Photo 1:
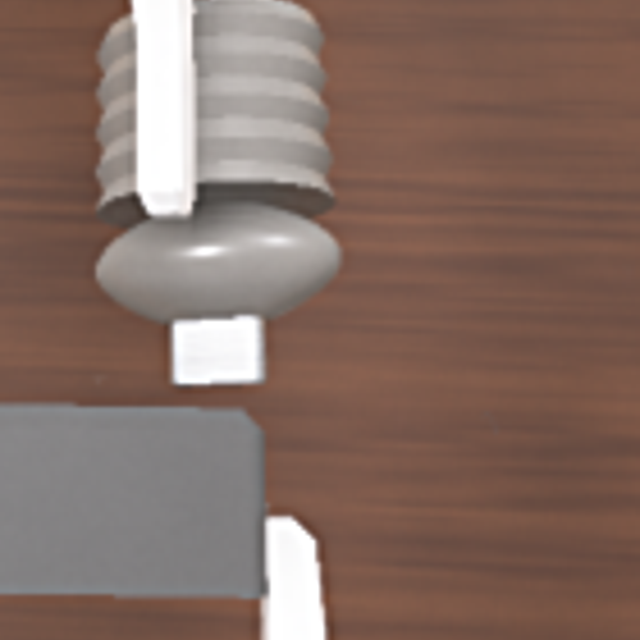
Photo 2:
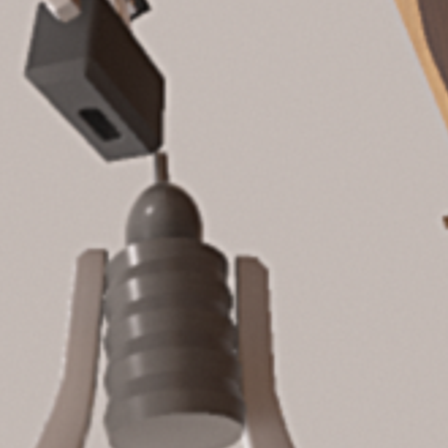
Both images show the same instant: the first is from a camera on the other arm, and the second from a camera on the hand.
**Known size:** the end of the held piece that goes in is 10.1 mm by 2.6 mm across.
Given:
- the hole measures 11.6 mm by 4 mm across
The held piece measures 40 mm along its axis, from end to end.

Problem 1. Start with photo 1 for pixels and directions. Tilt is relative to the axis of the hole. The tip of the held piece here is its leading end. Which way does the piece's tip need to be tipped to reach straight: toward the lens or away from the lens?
Away from the lens, by 6.0°.
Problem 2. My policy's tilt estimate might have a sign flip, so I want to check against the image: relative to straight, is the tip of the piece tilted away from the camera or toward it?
The tip is tilted toward the camera.
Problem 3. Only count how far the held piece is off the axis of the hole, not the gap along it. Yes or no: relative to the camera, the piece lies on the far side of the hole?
Yes
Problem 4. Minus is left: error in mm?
11.4 mm
